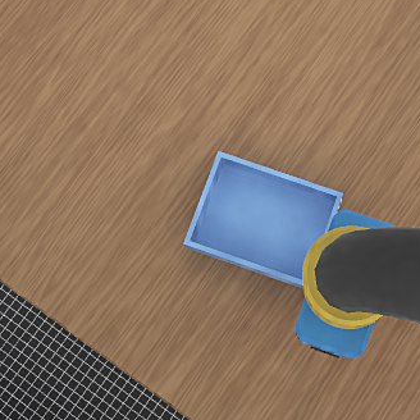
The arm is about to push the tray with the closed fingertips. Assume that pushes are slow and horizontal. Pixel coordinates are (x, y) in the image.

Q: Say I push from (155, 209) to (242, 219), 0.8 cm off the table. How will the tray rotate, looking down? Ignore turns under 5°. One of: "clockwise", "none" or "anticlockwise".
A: none

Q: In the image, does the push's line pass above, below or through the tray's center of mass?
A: Through it
